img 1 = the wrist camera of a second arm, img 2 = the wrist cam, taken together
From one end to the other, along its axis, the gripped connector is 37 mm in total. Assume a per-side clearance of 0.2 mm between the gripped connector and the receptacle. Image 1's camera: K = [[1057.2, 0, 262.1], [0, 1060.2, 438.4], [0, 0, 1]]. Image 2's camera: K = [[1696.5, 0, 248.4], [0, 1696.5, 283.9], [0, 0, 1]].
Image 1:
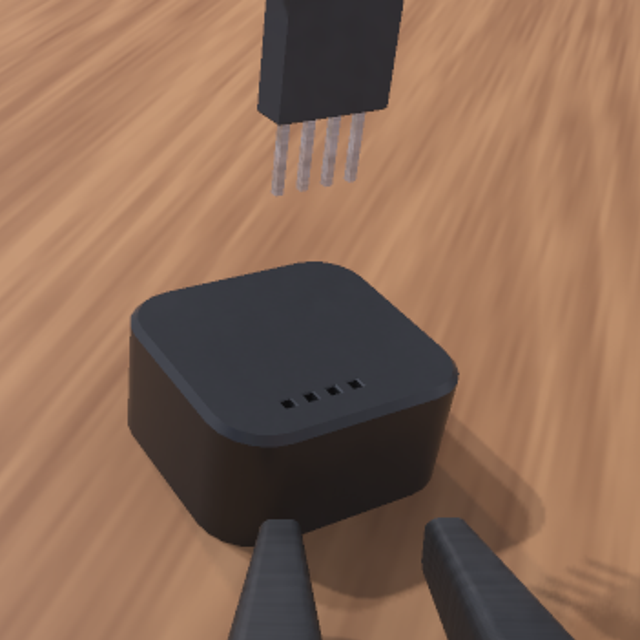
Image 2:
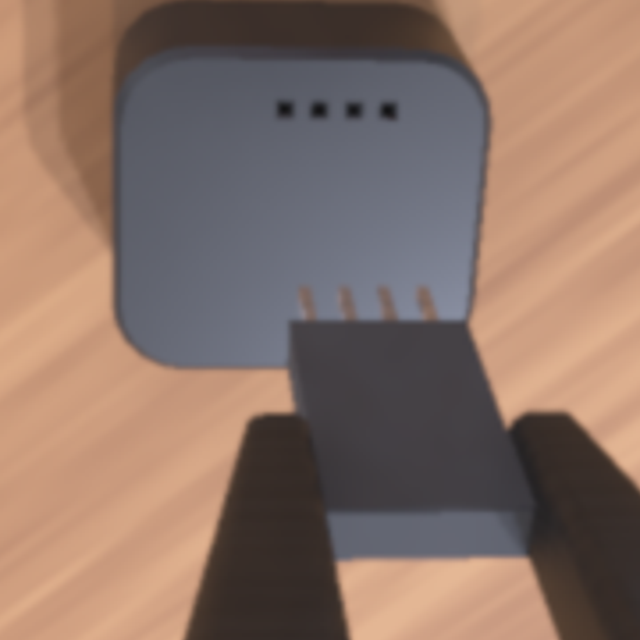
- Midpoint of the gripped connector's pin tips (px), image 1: (314, 186)
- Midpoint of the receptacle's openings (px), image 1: (322, 392)
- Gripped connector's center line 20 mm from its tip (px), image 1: (334, 13)
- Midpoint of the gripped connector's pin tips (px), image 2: (362, 290)
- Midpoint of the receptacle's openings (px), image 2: (336, 110)
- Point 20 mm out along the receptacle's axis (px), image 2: (361, 182)
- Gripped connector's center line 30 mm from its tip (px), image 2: (412, 480)
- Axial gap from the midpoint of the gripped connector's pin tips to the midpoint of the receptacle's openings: 25.2 mm
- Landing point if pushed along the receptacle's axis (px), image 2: (332, 187)
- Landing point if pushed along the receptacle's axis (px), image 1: (288, 358)
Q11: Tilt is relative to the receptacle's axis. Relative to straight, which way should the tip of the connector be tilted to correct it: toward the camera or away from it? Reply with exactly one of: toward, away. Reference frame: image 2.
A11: away
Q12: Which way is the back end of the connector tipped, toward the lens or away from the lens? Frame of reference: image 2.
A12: Away from the lens
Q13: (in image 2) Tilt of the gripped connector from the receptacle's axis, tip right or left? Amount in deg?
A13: Right, 0.8°
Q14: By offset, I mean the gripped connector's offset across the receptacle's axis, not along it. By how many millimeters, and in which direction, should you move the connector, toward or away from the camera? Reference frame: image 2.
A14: 7.8 mm toward the camera
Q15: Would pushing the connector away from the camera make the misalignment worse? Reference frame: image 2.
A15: Yes
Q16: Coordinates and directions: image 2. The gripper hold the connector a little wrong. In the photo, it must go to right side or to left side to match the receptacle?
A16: Right side
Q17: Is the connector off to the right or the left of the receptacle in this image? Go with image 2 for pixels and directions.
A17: The left
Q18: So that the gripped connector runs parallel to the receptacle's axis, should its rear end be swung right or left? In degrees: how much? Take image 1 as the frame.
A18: Right, 1.6°
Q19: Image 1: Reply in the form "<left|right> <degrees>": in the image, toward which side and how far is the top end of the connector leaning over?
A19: left 1.6
